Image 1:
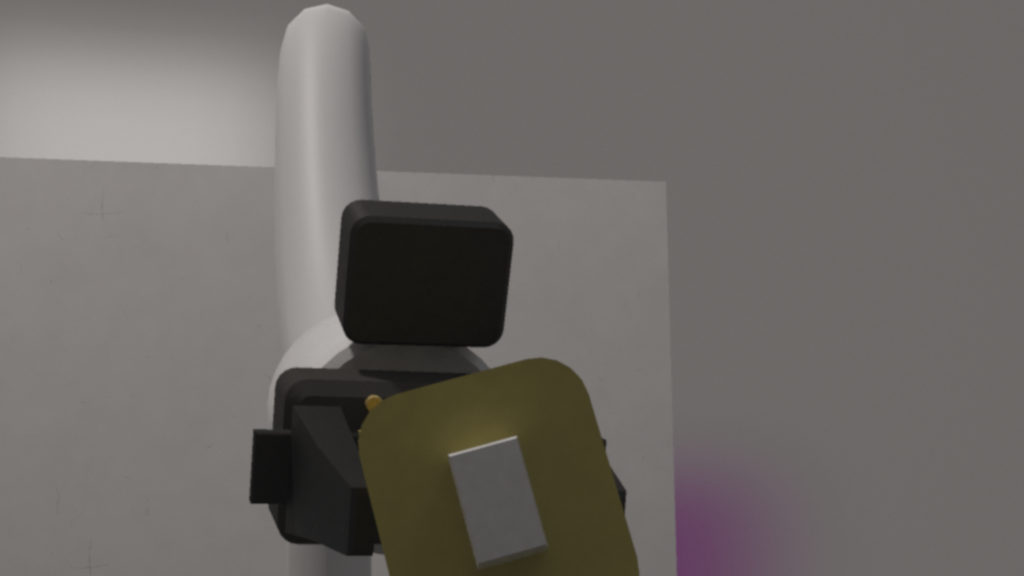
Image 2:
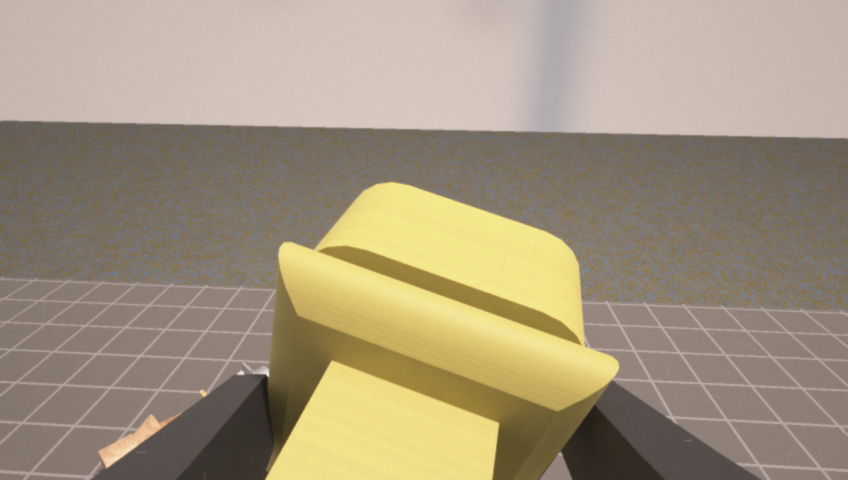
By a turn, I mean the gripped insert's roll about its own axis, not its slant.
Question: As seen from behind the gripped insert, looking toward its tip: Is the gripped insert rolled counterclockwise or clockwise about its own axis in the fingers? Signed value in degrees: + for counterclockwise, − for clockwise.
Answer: -14
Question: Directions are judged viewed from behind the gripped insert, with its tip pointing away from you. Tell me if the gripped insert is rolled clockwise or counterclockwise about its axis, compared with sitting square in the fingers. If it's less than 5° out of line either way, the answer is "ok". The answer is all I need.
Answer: clockwise
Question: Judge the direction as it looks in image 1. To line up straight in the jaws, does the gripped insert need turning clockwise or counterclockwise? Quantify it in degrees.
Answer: clockwise, 14°
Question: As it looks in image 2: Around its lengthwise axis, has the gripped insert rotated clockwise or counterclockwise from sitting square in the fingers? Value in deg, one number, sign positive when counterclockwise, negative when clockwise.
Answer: -14
